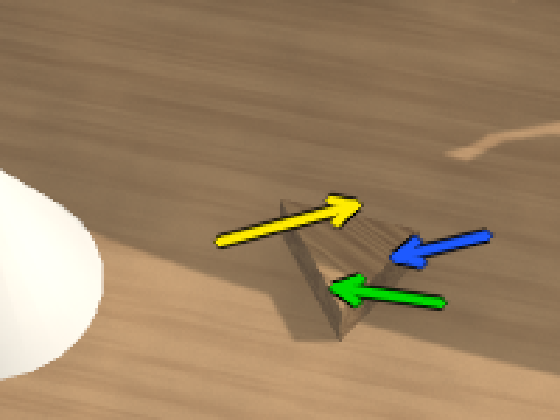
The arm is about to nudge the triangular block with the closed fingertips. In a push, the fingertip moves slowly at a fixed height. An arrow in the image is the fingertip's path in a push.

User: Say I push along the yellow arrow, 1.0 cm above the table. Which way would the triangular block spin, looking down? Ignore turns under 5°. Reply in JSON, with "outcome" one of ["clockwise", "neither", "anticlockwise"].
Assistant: {"outcome": "clockwise"}
